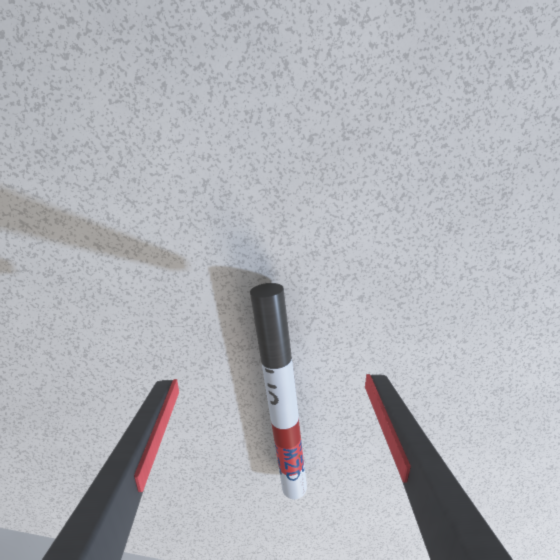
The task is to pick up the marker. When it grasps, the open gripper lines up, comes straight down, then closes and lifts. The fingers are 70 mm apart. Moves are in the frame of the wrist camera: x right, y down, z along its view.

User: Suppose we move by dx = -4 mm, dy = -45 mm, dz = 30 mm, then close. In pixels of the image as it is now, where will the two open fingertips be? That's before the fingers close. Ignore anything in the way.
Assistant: [190, 267] and [339, 265]

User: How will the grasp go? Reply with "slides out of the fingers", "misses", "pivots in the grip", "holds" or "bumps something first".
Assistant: misses

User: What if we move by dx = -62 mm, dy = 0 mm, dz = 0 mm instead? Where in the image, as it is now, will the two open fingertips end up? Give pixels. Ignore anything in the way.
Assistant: [12, 385] and [202, 380]

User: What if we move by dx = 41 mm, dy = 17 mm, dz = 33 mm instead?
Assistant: [286, 398] and [431, 394]

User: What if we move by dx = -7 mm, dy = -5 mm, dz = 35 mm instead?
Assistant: [186, 350] and [331, 347]

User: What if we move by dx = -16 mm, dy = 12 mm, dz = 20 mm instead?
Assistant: [157, 396] and [317, 392]
